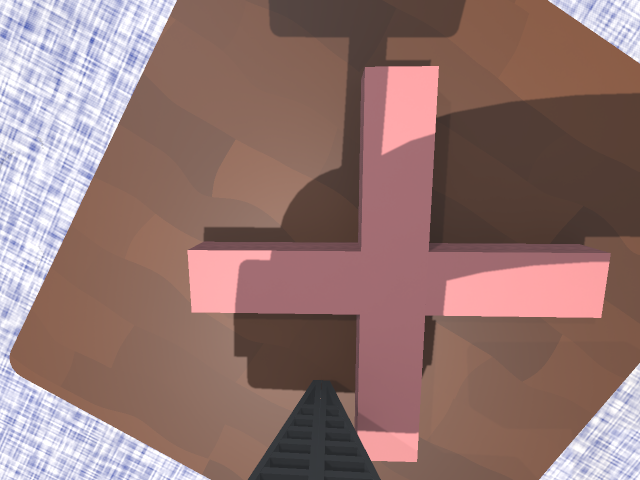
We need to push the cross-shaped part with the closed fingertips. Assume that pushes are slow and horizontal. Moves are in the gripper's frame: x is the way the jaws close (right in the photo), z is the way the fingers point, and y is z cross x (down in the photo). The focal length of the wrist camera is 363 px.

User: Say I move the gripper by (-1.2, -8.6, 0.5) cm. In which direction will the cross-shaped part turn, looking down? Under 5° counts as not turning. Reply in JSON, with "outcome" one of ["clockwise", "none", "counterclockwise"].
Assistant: {"outcome": "clockwise"}

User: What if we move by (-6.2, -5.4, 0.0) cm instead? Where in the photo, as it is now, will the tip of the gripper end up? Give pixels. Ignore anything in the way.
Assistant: (181, 278)
